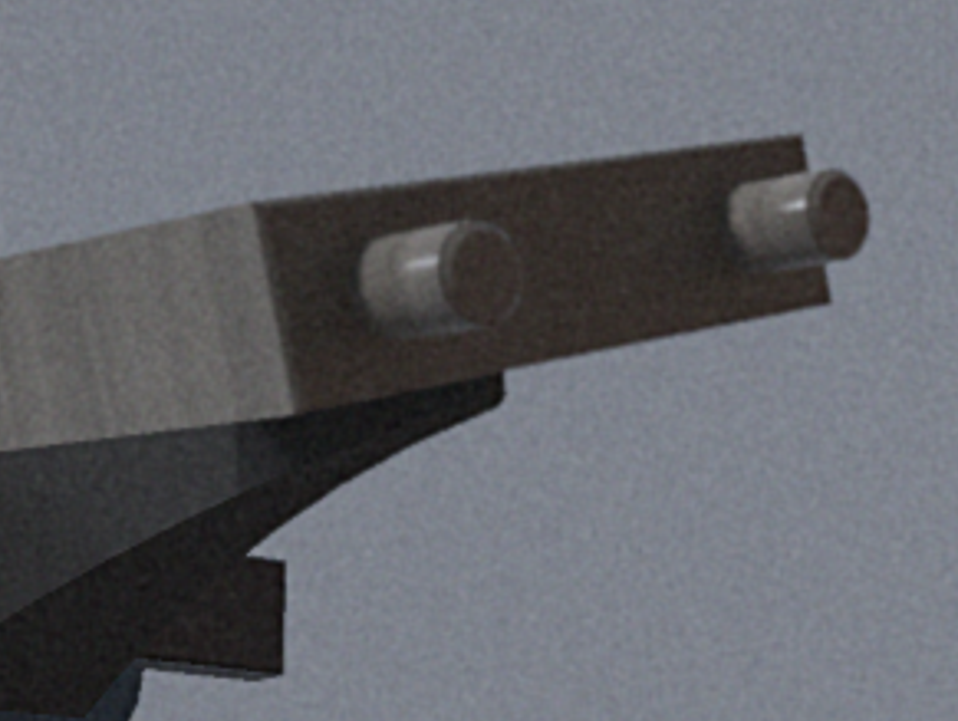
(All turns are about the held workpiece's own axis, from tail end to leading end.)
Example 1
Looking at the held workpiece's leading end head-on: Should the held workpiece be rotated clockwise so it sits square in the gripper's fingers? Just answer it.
Yes
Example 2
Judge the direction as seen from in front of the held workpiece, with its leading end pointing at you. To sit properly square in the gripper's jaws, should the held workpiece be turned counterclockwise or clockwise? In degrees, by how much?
Clockwise, 20°
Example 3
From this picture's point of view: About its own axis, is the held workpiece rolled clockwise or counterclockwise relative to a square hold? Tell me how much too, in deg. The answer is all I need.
Counterclockwise, 20°
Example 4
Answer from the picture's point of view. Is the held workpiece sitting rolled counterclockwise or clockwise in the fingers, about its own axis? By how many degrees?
Counterclockwise, 20°
